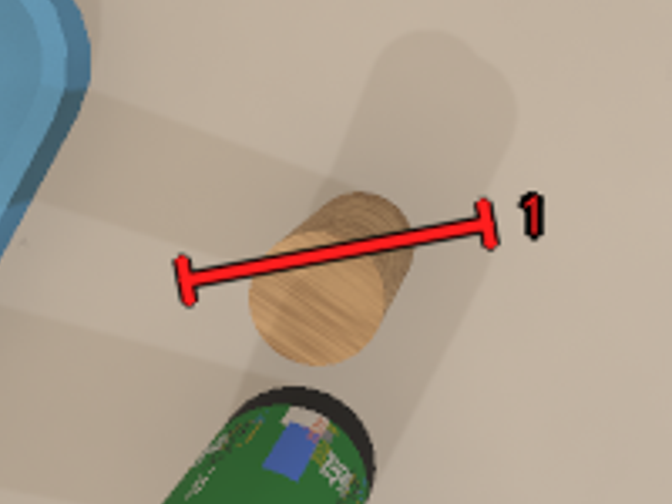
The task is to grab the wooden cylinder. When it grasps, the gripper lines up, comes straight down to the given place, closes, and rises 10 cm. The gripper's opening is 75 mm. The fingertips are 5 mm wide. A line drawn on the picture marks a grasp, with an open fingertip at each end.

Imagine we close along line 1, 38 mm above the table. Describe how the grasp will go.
It's held firmly, and lifts cleanly.
